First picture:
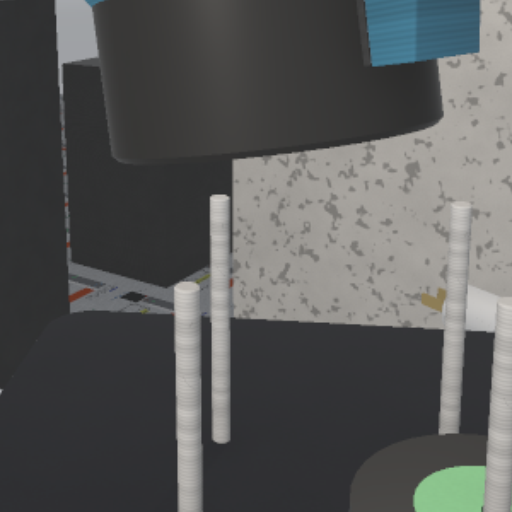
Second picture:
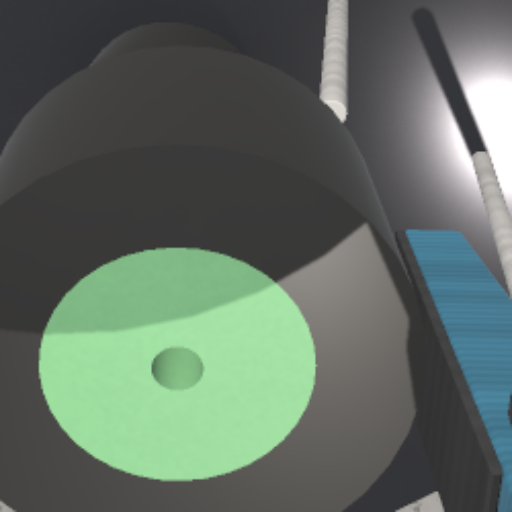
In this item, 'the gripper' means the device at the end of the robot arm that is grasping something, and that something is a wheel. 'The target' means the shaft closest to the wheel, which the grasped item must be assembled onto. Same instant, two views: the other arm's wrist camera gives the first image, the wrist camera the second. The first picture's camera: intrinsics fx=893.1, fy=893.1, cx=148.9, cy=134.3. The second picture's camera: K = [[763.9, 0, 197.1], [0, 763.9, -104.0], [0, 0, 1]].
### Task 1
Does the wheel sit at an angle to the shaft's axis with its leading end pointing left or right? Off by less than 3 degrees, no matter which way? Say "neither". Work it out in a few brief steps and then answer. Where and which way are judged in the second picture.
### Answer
Leading end at (182, 221)
10 mm back along its center line: (180, 286)
If it were straight, that would be at (160, 283)
The difference has a component of 19.9 px right
At about 10.28 px/mm, that's 19.9 / 10.28 = 1.9 mm
Its back end leans asin(1.9 / 10) = 11° that way, so its leading end points left
Answer: left

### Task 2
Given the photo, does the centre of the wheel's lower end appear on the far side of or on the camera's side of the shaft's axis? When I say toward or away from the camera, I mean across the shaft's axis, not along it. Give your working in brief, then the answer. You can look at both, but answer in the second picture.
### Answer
The second picture: leading end at (182, 221), shaft at (332, 113)
The first picture: leading end at (274, 139), shaft at (186, 285)
Let g be the gap along the axis, d the offset away from the second picture's camera, and s the offset to the right in the second picture
s ≈ -15.2 mm
In the second picture it looks 13.0 mm out along the axis: 0.46 g + 0.88 d + 0.13 s = 13.0
In the first picture it looks 18.5 mm out along the axis: 0.92 g + 0.2 d + 0.33 s = 18.5
Solving: g = 24.7 mm, d = 4.1 mm
Answer: far side

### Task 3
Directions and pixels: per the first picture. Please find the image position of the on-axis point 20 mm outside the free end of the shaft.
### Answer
(184, 154)

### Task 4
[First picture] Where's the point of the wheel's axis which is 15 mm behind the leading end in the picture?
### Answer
(259, 24)

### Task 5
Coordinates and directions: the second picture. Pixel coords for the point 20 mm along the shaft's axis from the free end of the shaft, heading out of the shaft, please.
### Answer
(328, 198)

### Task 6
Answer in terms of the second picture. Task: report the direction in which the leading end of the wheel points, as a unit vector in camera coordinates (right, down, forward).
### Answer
[0.00, -0.22, 0.98]

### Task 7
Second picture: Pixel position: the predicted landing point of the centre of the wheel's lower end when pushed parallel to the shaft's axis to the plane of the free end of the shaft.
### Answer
(219, 115)

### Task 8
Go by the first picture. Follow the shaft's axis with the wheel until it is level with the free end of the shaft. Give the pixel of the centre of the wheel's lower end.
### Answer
(272, 315)

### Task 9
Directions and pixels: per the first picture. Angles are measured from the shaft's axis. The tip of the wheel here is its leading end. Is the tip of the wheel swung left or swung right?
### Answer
It's swung right.

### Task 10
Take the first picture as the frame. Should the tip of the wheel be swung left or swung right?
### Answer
It should be swung left.

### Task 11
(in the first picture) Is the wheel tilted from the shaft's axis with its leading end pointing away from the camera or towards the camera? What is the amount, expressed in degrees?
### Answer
towards, 9 degrees

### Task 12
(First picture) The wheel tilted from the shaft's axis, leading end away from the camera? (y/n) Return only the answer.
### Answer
no

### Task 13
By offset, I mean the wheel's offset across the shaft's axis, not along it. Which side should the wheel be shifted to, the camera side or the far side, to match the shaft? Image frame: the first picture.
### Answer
The far side, 10.2 mm.
